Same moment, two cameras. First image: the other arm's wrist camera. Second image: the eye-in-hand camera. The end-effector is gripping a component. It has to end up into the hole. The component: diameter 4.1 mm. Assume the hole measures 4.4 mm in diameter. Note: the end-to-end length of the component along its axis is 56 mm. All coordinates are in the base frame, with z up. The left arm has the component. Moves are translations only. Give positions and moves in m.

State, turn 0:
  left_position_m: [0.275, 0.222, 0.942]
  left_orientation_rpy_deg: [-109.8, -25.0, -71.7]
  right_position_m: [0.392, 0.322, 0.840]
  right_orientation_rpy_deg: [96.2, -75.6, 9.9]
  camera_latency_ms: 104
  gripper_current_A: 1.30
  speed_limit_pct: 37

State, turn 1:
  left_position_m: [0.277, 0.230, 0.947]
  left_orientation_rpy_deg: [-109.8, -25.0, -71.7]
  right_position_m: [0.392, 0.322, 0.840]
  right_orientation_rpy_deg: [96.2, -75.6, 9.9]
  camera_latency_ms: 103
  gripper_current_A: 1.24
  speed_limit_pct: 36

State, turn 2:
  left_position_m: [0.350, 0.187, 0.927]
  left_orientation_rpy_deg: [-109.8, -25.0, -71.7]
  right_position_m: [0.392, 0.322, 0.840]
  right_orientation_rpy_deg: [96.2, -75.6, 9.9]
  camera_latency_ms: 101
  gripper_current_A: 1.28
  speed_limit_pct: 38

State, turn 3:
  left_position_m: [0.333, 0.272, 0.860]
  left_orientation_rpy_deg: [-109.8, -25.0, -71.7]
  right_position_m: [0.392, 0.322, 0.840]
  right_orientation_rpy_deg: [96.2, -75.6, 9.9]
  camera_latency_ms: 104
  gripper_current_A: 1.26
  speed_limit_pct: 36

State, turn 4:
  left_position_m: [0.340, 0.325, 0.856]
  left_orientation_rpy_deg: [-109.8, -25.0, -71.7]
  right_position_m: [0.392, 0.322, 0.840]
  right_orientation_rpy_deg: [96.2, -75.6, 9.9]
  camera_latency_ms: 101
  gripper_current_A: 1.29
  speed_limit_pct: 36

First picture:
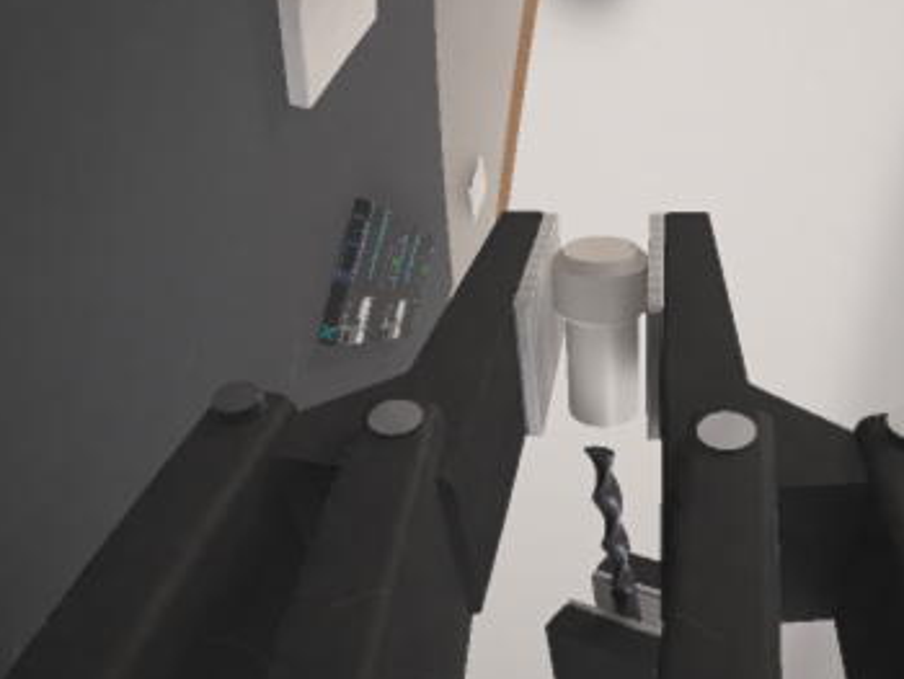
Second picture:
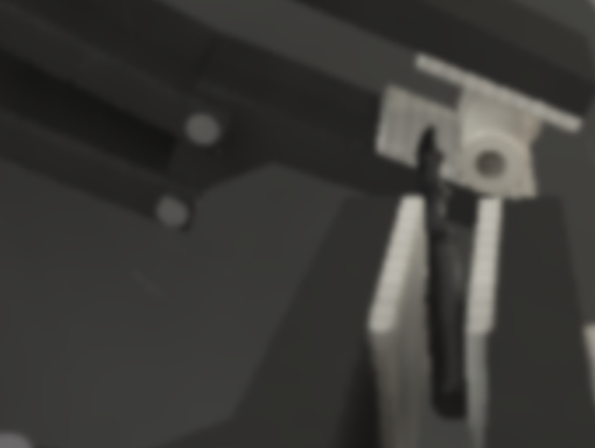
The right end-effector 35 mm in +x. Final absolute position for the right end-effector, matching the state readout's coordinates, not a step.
[0.427, 0.322, 0.840]
